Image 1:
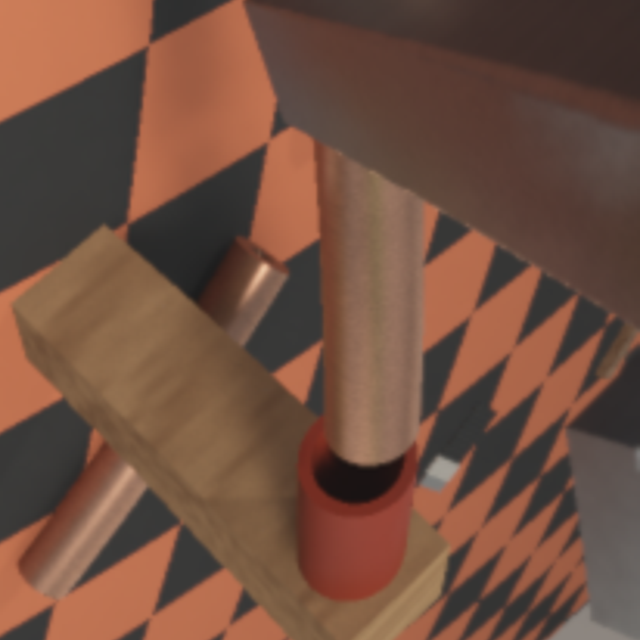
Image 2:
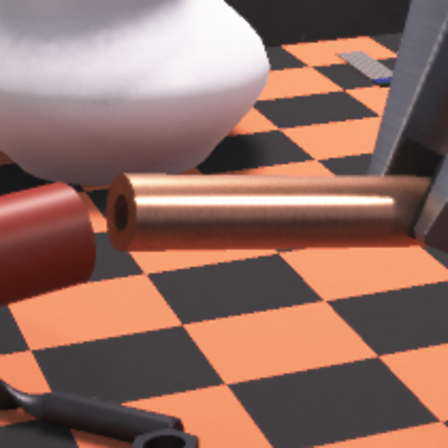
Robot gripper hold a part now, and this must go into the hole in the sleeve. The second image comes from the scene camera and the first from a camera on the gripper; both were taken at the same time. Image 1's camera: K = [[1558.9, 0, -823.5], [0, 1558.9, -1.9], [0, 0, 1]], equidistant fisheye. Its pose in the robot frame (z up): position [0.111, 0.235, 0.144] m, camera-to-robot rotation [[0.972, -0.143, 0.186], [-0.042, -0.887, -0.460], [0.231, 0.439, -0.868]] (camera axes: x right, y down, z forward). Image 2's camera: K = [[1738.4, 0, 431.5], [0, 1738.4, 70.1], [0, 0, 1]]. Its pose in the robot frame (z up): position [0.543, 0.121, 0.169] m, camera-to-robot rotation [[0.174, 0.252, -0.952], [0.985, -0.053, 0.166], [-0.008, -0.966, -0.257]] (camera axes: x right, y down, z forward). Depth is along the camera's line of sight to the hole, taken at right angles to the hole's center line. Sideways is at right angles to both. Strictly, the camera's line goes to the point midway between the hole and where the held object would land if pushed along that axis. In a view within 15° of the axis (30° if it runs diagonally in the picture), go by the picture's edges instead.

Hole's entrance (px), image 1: (358, 458)
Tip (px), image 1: (372, 425)
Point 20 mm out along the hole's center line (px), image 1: (362, 377)
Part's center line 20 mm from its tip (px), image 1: (373, 304)
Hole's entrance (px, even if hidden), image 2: (69, 233)
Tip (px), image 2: (121, 212)
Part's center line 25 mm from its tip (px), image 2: (257, 212)
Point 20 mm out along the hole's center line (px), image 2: (174, 205)
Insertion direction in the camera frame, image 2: [-0.75, 0.17, -0.63]
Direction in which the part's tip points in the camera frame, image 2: [-0.84, -0.04, -0.54]
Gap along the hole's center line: 9.2 mm
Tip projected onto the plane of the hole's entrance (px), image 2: (70, 225)
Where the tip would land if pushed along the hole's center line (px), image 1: (369, 461)
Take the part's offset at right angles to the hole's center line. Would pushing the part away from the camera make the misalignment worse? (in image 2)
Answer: No
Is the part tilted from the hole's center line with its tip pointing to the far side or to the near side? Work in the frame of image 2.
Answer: Far side
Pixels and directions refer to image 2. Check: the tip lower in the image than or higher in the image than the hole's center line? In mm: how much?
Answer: Higher, 1.1 mm
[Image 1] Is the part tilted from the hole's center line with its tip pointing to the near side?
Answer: Yes
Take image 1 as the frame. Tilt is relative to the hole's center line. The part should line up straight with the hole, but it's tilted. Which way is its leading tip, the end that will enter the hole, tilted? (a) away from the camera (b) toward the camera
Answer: b
